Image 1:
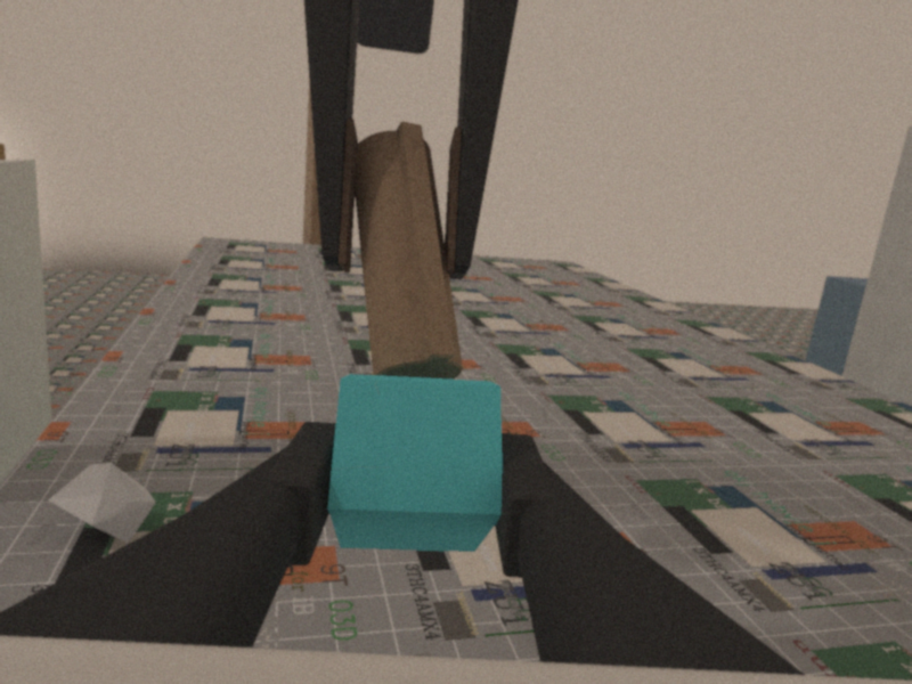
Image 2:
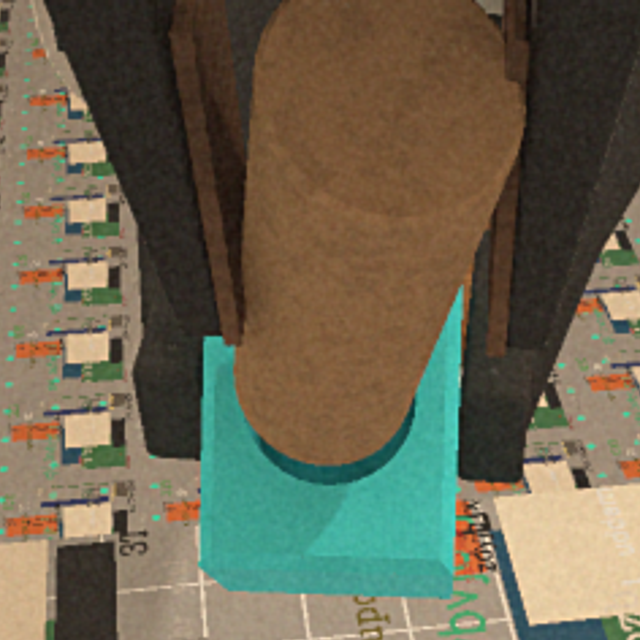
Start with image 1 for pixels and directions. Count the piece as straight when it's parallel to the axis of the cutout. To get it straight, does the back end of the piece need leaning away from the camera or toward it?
Away from the camera

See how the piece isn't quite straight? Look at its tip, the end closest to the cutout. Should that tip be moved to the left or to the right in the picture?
Left

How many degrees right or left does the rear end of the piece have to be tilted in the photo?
9° right.

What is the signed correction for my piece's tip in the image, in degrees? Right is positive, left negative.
-9°
